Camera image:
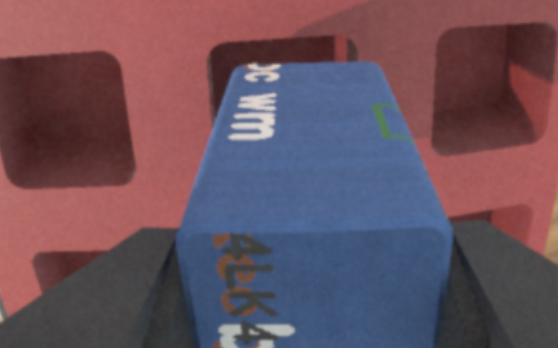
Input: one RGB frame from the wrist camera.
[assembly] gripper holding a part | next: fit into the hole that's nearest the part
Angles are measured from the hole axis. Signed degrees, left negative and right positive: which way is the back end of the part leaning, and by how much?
-7°

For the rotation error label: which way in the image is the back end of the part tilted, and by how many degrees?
Left, 7°

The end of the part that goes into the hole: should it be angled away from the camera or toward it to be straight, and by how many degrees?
Toward the camera, 4°

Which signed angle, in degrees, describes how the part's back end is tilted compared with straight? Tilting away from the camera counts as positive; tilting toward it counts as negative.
-4°

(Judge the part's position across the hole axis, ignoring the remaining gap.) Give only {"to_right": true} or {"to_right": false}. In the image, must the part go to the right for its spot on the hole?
{"to_right": false}

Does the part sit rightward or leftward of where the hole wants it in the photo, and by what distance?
Rightward, 2.8 mm

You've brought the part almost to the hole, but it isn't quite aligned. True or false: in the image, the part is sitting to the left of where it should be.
False

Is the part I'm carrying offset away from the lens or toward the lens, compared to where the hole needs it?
It's offset away from the lens.
